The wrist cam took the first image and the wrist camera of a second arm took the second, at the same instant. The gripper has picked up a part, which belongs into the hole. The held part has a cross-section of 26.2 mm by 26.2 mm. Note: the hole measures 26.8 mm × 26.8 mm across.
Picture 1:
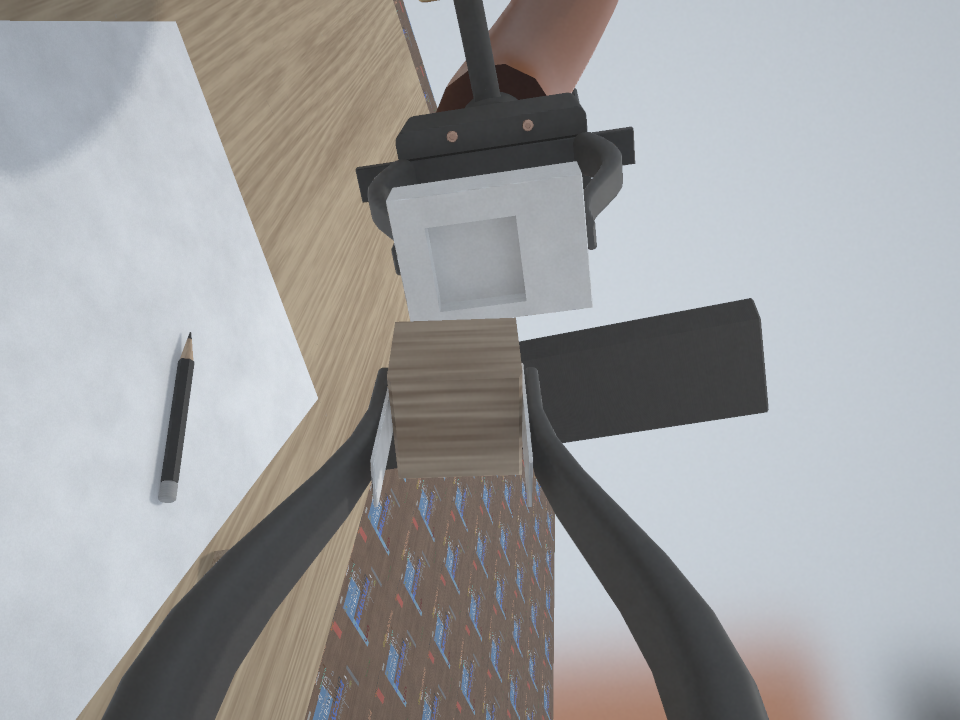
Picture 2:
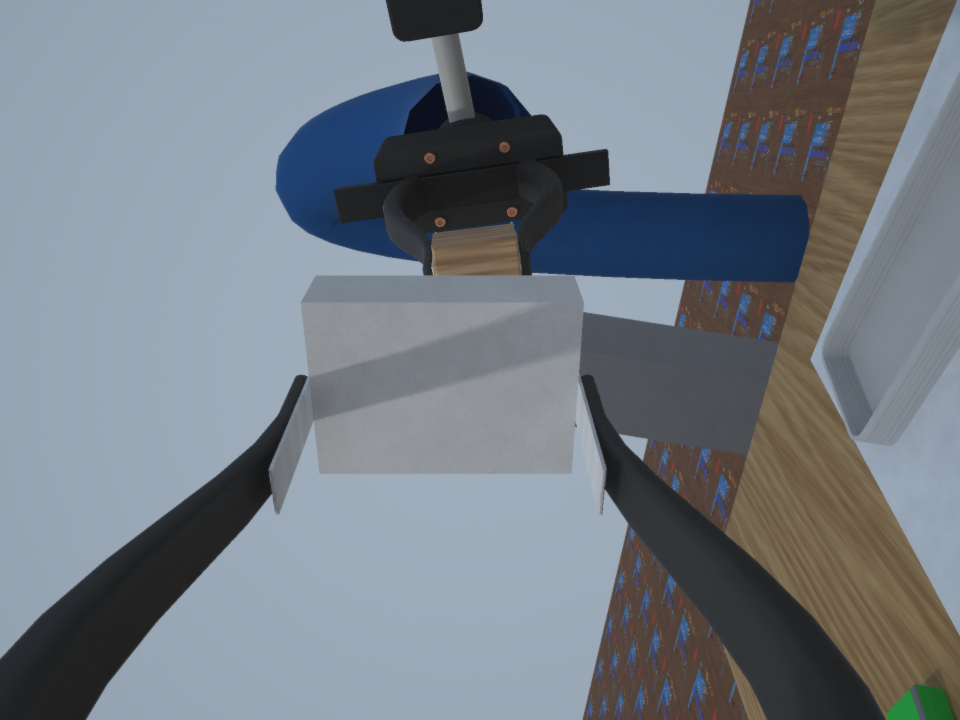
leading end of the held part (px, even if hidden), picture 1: [458, 368]
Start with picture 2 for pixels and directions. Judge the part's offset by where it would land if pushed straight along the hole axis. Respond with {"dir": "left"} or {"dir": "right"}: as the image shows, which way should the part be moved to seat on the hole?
{"dir": "left"}
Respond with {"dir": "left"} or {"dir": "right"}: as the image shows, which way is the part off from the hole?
{"dir": "right"}
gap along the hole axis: 61.5 mm
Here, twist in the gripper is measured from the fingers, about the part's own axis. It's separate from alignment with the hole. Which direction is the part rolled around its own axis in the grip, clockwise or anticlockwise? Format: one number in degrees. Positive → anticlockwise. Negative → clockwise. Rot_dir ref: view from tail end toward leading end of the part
1
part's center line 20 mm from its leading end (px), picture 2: [477, 268]
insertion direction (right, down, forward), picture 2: [0.00, 0.45, -0.89]
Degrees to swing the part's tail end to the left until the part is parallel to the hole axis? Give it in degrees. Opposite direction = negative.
-1
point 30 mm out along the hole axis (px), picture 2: [468, 317]
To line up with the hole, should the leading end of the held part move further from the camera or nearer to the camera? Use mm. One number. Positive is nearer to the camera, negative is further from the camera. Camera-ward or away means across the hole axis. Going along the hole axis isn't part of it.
2.1
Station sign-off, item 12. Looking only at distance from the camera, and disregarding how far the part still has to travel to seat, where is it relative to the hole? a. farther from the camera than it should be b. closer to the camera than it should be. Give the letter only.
a
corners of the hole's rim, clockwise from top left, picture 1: [424, 228], [515, 215], [526, 301], [439, 312]
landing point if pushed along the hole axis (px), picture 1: [467, 273]
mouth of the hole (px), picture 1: [476, 265]
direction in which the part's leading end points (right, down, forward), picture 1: [-0.01, -0.55, 0.84]
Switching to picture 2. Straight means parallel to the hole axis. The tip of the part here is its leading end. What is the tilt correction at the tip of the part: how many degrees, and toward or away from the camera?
6° away from the camera
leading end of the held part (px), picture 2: [479, 283]
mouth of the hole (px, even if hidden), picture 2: [468, 368]
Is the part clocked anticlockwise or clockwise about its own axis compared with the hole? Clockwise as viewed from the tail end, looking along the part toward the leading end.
clockwise
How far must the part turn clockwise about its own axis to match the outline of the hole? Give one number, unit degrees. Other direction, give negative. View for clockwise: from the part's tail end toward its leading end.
-7
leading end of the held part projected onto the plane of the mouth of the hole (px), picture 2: [481, 376]
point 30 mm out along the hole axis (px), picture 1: [474, 304]
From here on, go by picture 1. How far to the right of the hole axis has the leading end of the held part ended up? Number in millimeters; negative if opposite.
-2.6
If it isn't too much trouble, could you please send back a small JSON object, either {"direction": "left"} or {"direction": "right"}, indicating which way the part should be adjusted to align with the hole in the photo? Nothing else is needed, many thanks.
{"direction": "right"}
